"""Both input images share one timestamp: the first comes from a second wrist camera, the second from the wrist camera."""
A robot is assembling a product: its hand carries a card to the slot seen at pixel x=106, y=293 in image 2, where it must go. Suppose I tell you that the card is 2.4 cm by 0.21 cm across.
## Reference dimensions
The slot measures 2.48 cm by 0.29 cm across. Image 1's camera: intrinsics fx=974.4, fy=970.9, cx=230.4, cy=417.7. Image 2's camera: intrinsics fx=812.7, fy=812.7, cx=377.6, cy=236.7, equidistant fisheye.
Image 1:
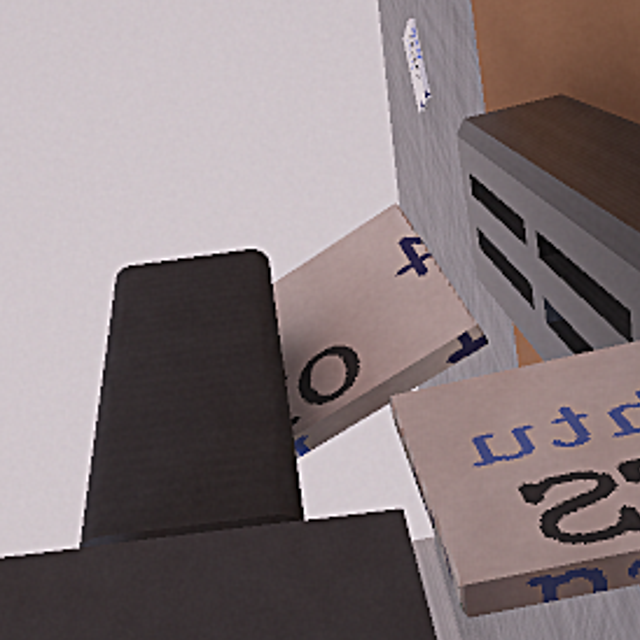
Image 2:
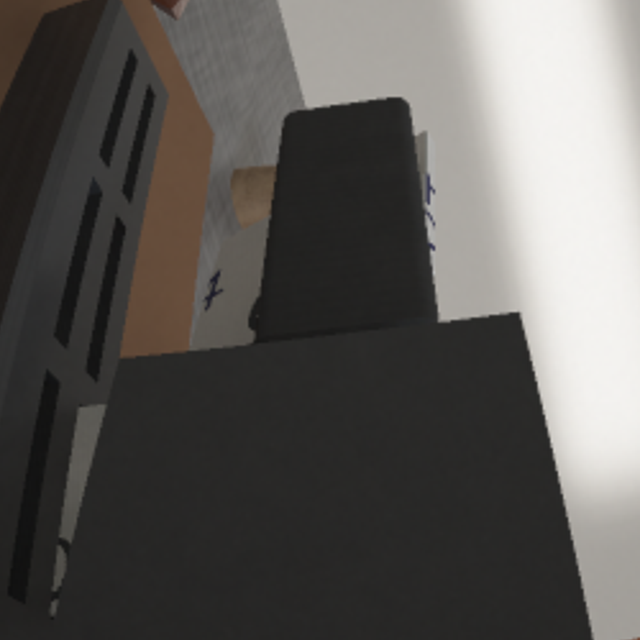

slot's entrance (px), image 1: (578, 280)
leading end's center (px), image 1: (437, 264)
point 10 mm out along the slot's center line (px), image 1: (464, 306)
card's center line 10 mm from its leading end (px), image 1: (338, 327)
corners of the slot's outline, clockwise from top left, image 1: (535, 229), (630, 311), (633, 346), (538, 257)
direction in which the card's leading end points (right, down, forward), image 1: [0.82, -0.52, -0.24]
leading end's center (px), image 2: (207, 308)
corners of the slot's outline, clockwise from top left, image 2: (116, 213), (126, 227), (97, 384), (85, 370)
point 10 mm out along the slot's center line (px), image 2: (178, 279)
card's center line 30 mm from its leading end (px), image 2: (415, 203)
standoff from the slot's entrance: 11.9 mm
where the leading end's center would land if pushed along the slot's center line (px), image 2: (122, 324)
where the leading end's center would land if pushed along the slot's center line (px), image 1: (578, 231)
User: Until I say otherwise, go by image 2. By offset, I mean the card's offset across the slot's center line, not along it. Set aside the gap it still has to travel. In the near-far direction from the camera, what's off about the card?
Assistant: It's too far from the camera.
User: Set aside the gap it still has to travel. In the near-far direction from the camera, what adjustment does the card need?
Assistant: Move it nearer the camera.
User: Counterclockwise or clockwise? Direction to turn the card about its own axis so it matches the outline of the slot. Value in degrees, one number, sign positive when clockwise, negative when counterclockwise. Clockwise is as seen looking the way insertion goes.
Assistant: -11.4
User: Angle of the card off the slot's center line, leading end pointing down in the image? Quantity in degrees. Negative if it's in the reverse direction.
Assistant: 13.6
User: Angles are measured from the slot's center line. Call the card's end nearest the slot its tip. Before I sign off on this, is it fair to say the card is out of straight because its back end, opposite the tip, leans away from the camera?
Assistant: No
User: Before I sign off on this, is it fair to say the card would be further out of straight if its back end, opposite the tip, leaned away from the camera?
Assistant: No
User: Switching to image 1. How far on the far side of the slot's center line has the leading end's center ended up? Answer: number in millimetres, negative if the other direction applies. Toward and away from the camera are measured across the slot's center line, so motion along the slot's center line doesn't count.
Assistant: -2.9
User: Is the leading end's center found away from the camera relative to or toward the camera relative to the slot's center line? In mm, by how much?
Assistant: toward, 2.9 mm
